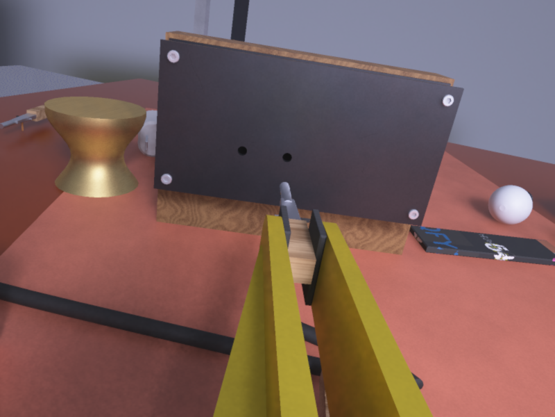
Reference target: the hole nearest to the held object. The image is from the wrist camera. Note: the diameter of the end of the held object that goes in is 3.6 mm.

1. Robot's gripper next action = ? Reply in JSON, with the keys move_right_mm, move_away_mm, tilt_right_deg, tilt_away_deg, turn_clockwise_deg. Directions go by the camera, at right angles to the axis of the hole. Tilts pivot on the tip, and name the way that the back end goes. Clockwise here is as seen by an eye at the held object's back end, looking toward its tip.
{"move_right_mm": 1.9, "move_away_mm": -3.2, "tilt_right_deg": -3, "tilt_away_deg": -1, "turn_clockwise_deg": 0}
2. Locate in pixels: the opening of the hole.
(287, 157)
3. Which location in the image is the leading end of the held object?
(284, 186)
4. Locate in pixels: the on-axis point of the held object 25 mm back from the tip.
(289, 214)
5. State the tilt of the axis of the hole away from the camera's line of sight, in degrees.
17
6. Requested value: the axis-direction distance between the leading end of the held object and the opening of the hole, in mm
26.8
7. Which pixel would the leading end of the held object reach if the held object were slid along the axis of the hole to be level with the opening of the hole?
(283, 164)
